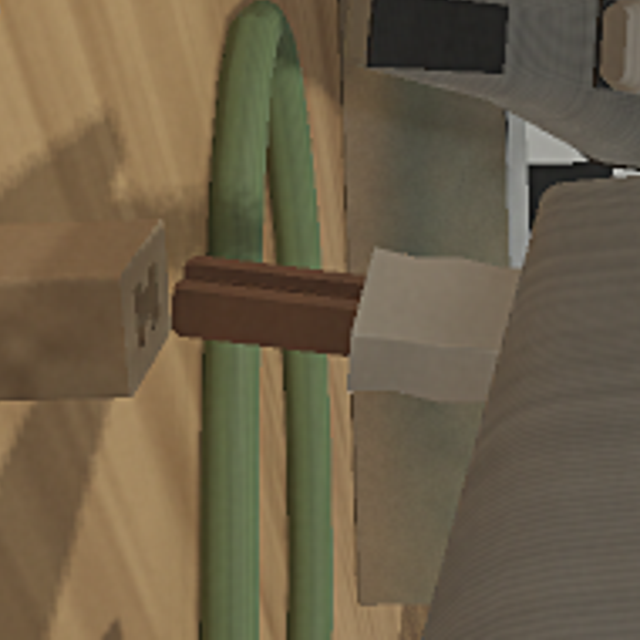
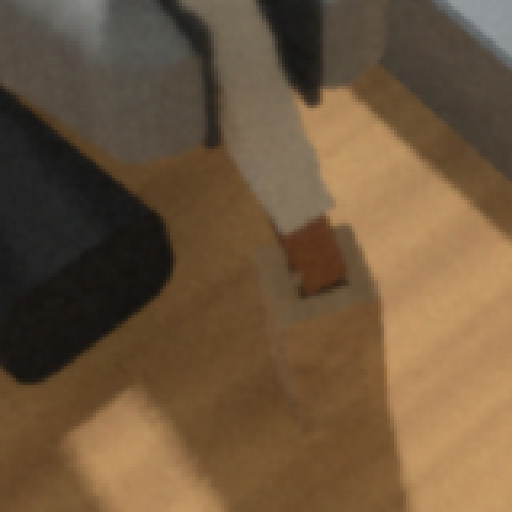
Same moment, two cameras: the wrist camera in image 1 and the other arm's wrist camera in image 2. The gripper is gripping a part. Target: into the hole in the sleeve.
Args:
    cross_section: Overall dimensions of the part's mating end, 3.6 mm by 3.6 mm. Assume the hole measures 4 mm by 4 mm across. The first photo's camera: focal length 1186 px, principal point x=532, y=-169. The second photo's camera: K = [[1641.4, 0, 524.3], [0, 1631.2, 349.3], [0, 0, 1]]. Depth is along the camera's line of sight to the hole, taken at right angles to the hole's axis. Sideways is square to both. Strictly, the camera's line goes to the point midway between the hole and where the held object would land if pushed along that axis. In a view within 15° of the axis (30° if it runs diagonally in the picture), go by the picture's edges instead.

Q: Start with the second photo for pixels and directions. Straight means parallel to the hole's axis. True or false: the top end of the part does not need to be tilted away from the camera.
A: False
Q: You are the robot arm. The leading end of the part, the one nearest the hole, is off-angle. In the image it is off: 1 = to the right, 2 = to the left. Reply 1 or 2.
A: 1
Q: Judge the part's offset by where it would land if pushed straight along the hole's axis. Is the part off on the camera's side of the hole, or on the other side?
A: the camera's side
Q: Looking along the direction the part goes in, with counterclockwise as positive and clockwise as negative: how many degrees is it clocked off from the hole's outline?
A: 8.7°
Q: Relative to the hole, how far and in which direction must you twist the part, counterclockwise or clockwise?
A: Twist it 8.7° clockwise.
